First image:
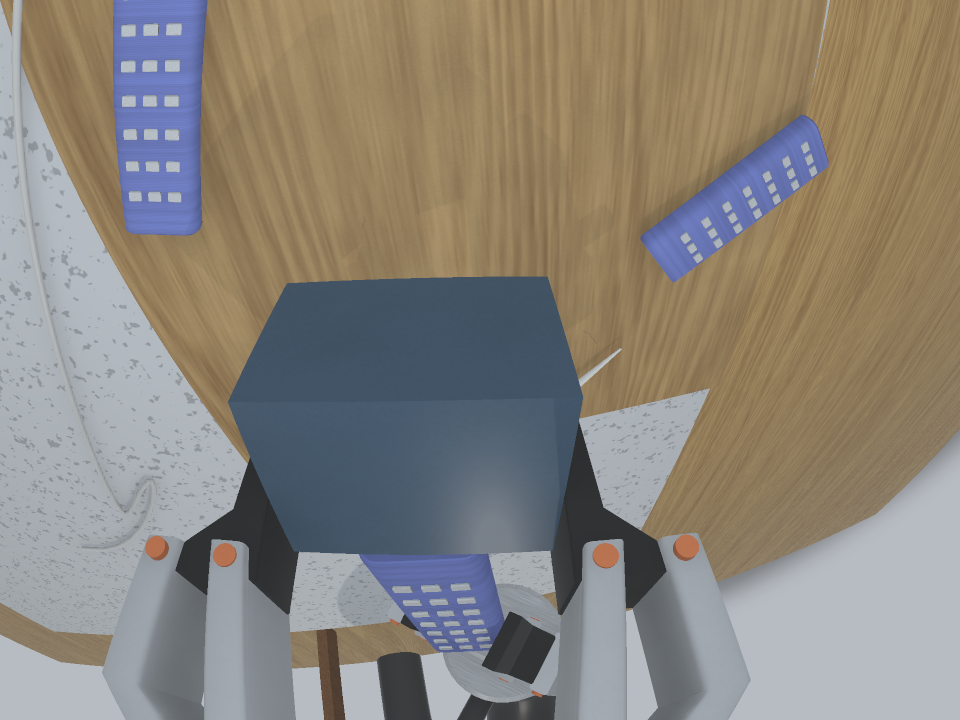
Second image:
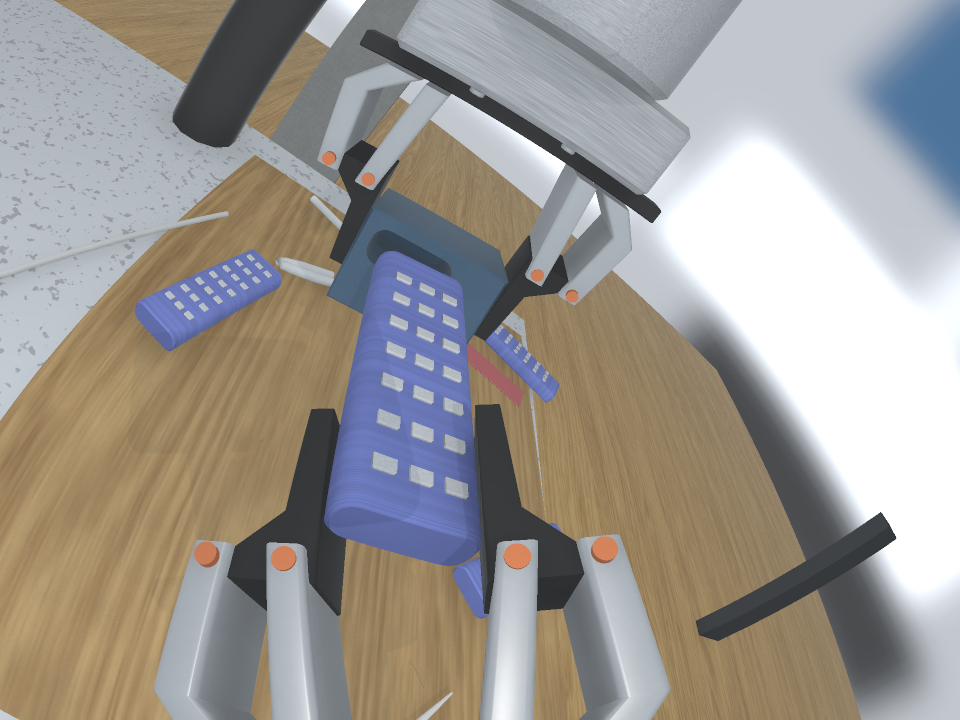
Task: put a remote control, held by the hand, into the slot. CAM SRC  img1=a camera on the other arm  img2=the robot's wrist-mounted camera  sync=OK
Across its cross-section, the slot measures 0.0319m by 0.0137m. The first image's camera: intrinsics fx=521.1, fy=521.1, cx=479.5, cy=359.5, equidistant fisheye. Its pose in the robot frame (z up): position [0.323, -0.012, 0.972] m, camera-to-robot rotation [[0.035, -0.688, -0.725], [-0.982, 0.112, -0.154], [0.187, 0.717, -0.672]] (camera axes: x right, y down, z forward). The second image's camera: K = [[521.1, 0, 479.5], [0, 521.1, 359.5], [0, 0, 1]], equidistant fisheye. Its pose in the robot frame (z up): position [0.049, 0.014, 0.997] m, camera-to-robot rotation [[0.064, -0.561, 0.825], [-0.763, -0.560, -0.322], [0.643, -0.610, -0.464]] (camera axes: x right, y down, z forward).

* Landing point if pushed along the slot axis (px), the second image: (420, 269)
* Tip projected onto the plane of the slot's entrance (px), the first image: (414, 513)
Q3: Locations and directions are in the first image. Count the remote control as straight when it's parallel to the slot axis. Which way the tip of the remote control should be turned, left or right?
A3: It should be turned to the right.
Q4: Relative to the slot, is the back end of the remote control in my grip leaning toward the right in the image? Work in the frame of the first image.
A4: Yes
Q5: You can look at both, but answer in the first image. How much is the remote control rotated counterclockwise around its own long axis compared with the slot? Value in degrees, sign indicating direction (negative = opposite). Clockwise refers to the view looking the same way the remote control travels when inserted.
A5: 0
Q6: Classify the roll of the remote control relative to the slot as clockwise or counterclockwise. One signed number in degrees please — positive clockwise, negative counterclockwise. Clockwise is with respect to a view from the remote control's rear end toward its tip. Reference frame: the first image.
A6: 0
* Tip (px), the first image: (418, 539)
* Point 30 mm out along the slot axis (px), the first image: (406, 577)
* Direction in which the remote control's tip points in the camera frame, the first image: [-0.11, -0.69, -0.71]
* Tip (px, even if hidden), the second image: (418, 279)
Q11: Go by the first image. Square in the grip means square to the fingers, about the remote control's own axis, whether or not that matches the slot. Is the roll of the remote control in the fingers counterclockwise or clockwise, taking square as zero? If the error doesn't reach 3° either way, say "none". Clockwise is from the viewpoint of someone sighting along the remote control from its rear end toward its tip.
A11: Clockwise
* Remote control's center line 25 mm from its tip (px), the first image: (436, 575)
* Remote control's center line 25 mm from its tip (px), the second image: (415, 320)
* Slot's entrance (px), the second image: (408, 262)
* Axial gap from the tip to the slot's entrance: 11 mm
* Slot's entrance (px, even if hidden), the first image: (392, 514)
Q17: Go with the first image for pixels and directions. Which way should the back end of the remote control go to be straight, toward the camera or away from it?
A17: Toward the camera, by 6°.
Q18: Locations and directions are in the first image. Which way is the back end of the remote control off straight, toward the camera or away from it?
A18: Away from the camera, by 6°.
